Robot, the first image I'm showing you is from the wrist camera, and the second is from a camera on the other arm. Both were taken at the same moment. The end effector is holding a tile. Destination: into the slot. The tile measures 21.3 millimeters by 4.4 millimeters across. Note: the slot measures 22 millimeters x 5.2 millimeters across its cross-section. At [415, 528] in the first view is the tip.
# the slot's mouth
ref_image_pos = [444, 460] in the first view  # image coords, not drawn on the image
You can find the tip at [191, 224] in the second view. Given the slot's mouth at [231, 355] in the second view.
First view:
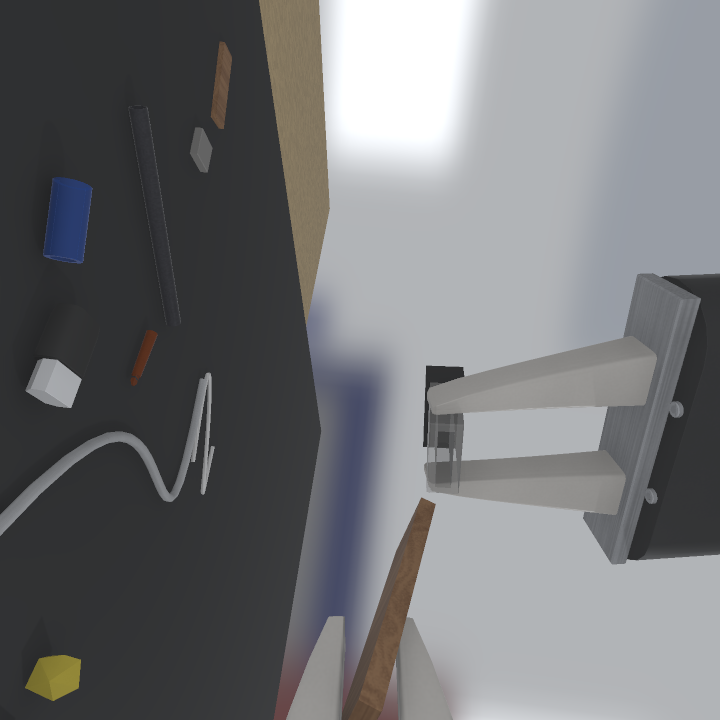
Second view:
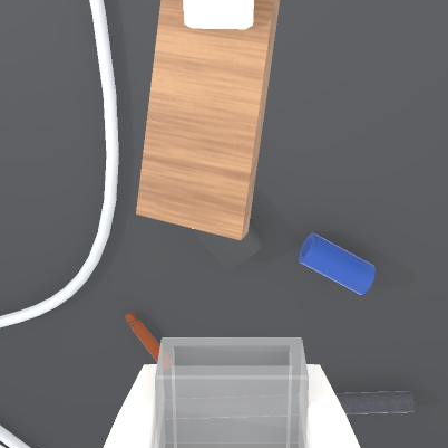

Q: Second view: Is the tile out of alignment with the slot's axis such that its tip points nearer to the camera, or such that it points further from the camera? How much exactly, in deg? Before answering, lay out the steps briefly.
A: If it were straight, the tile would be seen about 61° from end-on
It's seen about 69° from end-on
Its back end leans 69 - 61 = 8° further from the camera, so its tip points nearer to the camera
Answer: Nearer, 8°
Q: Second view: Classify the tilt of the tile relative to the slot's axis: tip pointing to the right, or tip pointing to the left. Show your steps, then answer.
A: Tip at [191, 224]
30 mm back along its center line: [211, 67]
If it were straight, that would be at [188, 70]
The difference has a component of 22.6 px to the right
At about 5.54 px/mm, that's 22.6 / 5.54 = 4.1 mm
Its back end leans asin(4.1 / 30) = 8° that way, so its tip points to the left
Answer: Left
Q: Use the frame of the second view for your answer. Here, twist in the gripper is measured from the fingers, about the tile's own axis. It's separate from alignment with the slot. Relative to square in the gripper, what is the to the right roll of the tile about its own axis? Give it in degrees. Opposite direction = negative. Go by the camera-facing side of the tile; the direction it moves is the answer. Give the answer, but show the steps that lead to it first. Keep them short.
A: Across its tip, its midline runs from [141, 211] to [244, 237]
Square in the fingers, that would run from [135, 217] to [246, 230]
So it's rolled about 19° to the left
Answer: -19
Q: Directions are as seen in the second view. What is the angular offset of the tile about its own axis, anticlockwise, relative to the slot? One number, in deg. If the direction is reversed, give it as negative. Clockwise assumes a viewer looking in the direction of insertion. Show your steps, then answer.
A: Across its tip, its midline runs from [141, 211] to [244, 237]
Matched to the slot, that would run from [135, 217] to [246, 230]
So it's rolled about 19° clockwise
Answer: -19
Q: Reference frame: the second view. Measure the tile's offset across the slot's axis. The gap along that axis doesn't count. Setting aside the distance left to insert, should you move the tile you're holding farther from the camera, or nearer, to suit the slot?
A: Nearer
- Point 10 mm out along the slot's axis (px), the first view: [445, 480]
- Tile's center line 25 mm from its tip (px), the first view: [396, 589]
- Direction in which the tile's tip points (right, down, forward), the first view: [0.28, -0.32, 0.91]
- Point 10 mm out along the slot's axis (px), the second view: [231, 309]
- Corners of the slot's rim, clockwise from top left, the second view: [173, 345], [289, 345], [292, 365], [171, 365]
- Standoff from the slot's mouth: 22.5 mm
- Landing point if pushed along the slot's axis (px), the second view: [193, 325]
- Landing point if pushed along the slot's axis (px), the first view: [417, 477]
